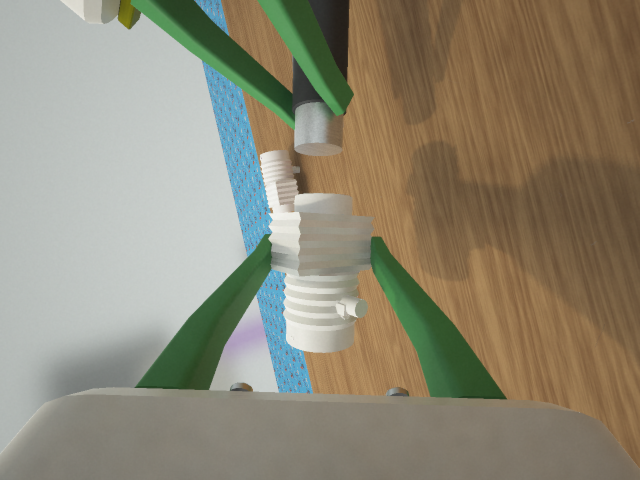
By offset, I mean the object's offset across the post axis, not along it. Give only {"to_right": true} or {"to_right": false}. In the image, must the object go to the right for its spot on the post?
{"to_right": false}
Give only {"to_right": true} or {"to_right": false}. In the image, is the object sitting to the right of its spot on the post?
{"to_right": true}
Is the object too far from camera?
No
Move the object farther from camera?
Yes
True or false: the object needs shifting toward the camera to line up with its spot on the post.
False
